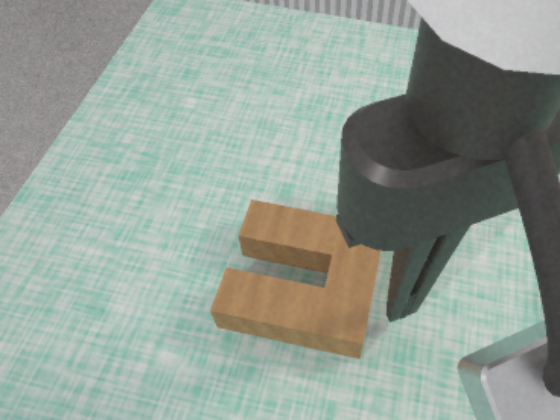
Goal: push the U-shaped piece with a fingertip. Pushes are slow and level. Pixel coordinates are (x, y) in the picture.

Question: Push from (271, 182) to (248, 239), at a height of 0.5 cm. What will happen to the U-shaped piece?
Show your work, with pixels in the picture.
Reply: In the picture, it goes mostly down.
The center of mass is at (308, 276). Projected to the push's height, it's at (308, 282).
The push's line passes left of the center of mass.
Pushing down, left of the center of mass, turns it counterclockwise.
Answer: It slides, and turns counterclockwise by about 15° (seen from above).
